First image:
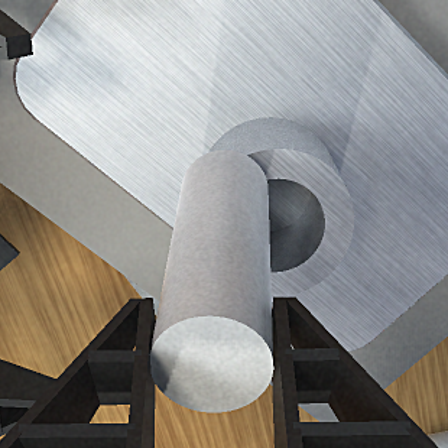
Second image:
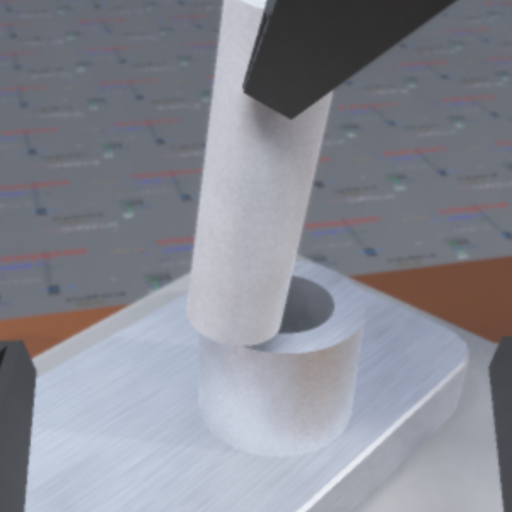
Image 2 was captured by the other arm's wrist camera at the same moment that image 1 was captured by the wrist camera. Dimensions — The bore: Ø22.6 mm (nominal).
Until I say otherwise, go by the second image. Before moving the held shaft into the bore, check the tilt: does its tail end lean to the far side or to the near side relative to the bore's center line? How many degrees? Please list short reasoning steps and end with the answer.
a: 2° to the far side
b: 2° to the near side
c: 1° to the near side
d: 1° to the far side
If it were straight, the held shaft would be seen about 55° from end-on
It's seen about 53° from end-on
Its tail end leans 55 - 53 = 2° to the near side, so its tip points to the far side
Final answer: b
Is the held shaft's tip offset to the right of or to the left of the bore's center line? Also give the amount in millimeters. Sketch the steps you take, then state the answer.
Tip at (234, 315), bore at (281, 302)
Gap along the axis ≈ 4.5 mm
Pushed straight in, it lands at (233, 333)
Its miss has a component of 46.3 px left
Scale that way ≈ 4.82 px/mm
Offset = 46.3 / 4.82 = 9.6 mm
Final answer: 9.6 mm left
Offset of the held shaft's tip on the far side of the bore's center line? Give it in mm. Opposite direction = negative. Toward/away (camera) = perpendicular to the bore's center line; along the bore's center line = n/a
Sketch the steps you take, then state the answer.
The second image: tip at (234, 315), bore at (281, 302)
The first image: tip at (224, 191), bore at (275, 227)
Let g be the gap along the axis, d the offset away from the second image's camera, and s the offset to the right in the second image
s ≈ -9.6 mm
In the second image it looks -3.1 mm out along the axis: 0.83 g + 0.55 d + 0.02 s = -3.1
In the first image it looks -9.0 mm across the axis (right is positive): 0.96 d - 0.27 s = -9.0
Solving: g = 4.5 mm, d = -12.1 mm
Final answer: -12.1
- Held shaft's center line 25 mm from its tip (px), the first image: (220, 250)
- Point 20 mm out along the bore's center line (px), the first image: (283, 263)
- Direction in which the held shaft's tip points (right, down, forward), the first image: [0.05, -0.61, 0.79]
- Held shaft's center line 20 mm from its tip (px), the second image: (249, 228)
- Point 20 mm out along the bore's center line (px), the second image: (286, 217)
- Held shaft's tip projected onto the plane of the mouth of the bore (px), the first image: (224, 184)
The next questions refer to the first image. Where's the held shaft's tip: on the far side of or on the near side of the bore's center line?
Near side
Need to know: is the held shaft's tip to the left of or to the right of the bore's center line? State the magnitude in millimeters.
10.0 mm left
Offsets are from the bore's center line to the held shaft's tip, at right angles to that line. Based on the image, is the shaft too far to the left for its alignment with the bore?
Yes
